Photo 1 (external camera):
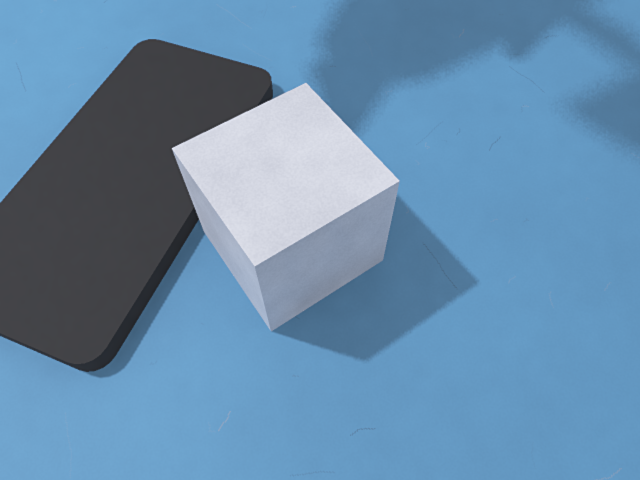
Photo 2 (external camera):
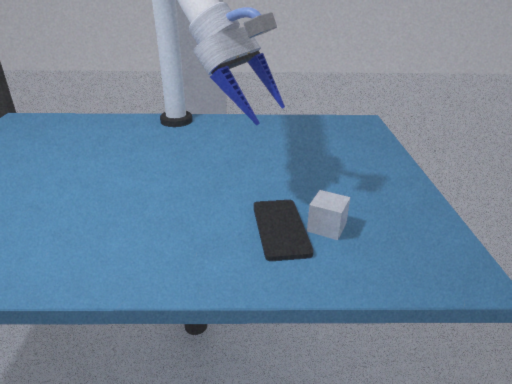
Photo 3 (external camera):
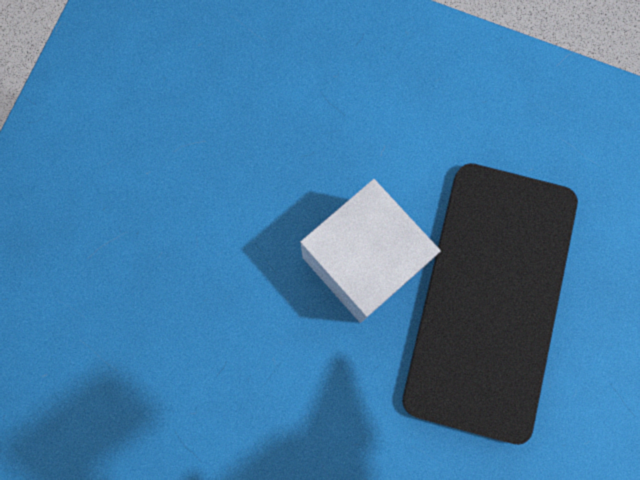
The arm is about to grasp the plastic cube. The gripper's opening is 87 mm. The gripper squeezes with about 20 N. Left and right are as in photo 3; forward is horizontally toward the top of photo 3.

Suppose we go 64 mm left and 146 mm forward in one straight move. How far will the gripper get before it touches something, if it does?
All the way
